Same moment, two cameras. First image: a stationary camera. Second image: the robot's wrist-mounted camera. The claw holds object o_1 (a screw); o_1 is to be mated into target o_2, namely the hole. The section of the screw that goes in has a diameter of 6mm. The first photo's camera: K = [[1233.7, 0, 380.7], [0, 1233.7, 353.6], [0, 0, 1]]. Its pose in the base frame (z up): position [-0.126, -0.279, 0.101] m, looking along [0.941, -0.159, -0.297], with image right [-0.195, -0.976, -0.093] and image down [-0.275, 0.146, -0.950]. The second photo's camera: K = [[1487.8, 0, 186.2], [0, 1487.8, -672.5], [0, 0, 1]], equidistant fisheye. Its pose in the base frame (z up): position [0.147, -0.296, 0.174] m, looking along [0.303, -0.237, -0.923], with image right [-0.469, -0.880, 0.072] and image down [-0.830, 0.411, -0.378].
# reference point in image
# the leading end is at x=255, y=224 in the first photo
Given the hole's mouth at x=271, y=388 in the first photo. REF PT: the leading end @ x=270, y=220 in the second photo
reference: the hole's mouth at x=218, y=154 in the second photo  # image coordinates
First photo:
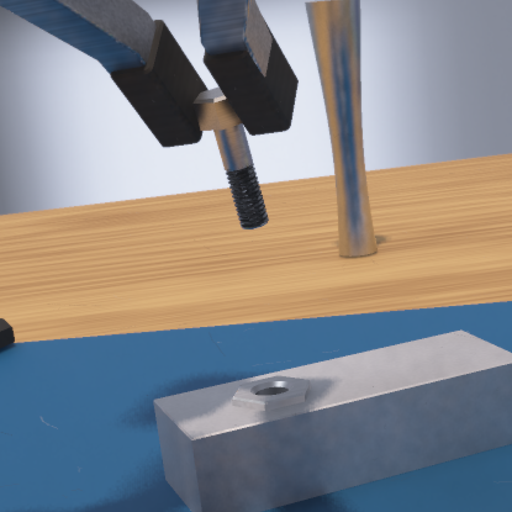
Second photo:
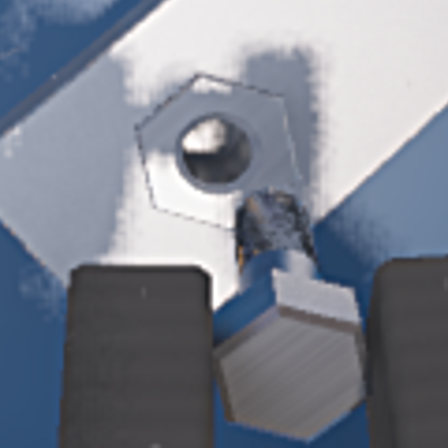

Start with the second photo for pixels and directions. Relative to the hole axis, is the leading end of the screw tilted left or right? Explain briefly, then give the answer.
Leading end at x=270, y=220
20 mm back along its center line: x=286, y=329
If it were straight, that would be at x=309, y=279
The difference has a component of 21.7 px left
At about 15.27 px/mm, that's 21.7 / 15.27 = 1.4 mm
Its back end leans asin(1.4 / 20) = 4° that way, so its leading end points right
So: Right

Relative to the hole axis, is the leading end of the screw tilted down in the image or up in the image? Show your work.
Leading end at x=270, y=220
20 mm back along its center line: x=286, y=329
If it were straight, that would be at x=309, y=279
The difference has a component of 50.5 px down in the image
At about 13.83 px/mm, that's 50.5 / 13.83 = 3.7 mm
Its back end leans asin(3.7 / 20) = 11° that way, so its leading end points up in the image
So: Up

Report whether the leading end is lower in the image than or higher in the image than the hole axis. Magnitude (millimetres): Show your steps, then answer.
Leading end at x=270, y=220, hole at x=218, y=154
Gap along the axis ≈ 34.5 mm
Pushed straight in, it lands at x=226, y=152
Its miss has a component of 2.3 px up in the image
Scale that way ≈ 9.39 px/mm
Offset = 2.3 / 9.39 = 0.2 mm
So: Higher, 0.2 mm
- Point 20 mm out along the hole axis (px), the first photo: x=259, y=295
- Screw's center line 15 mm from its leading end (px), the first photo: x=235, y=152
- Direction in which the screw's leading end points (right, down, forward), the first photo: [0.21, 0.87, 0.44]
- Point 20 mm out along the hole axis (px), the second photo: x=239, y=190
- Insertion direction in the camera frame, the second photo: [-0.07, 0.38, 0.92]
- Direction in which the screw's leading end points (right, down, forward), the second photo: [0.00, 0.20, 0.98]
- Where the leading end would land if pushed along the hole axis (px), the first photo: x=275, y=387
